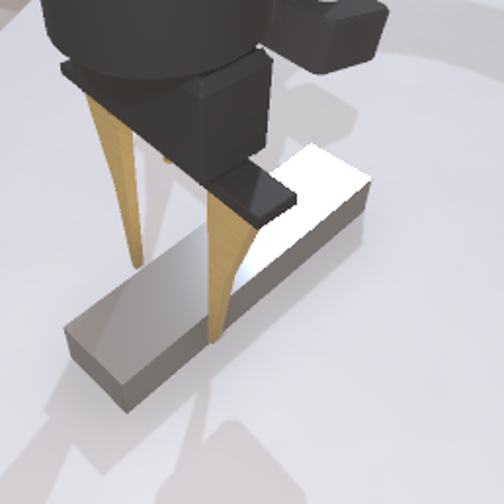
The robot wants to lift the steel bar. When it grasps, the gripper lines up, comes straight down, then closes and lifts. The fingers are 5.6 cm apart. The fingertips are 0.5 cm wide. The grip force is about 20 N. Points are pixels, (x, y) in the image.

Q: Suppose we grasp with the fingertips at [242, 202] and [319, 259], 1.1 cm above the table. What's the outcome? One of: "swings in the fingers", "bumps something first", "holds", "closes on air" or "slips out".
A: swings in the fingers
